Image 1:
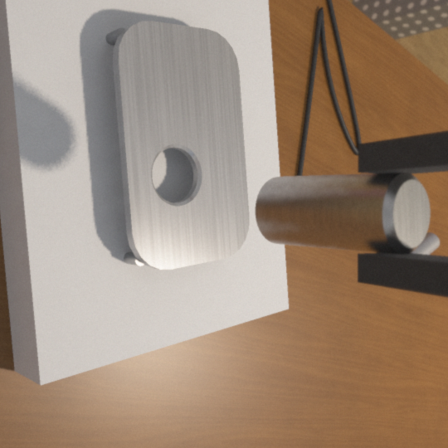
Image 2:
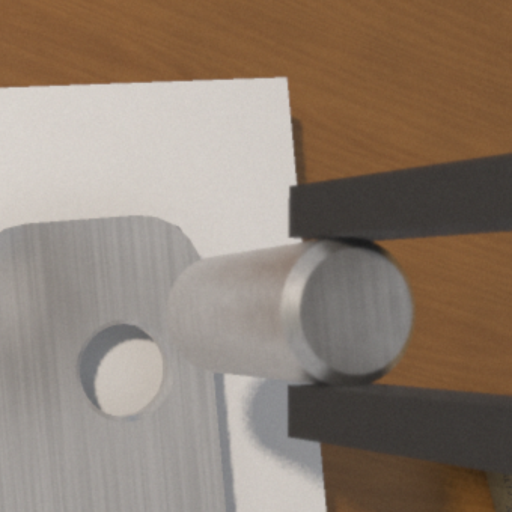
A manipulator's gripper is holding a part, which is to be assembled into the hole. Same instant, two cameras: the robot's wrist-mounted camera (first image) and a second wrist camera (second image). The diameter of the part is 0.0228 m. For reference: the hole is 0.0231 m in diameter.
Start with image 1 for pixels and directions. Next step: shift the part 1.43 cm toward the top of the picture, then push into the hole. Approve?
Yes. It's already straight, so go ahead.
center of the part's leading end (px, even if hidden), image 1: (275,210)
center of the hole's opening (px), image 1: (177,175)
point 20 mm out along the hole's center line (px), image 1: (207,172)
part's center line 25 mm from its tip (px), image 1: (332,211)
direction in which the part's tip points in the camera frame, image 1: [-0.68, -0.01, 0.73]
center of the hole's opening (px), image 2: (125,370)
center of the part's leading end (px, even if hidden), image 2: (216,314)
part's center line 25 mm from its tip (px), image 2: (273,313)
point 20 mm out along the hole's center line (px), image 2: (153,375)
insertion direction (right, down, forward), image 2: [-0.29, 0.02, 0.96]
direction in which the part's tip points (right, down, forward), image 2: [-0.28, 0.03, 0.96]
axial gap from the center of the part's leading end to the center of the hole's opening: 5.69 cm
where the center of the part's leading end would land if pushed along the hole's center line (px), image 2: (124,312)
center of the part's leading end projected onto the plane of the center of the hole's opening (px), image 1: (177,209)

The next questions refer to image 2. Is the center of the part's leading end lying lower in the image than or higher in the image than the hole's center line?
higher

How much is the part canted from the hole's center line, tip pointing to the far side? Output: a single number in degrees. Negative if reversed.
+1

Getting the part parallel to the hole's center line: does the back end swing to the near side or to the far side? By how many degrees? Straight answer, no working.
1 degree to the far side
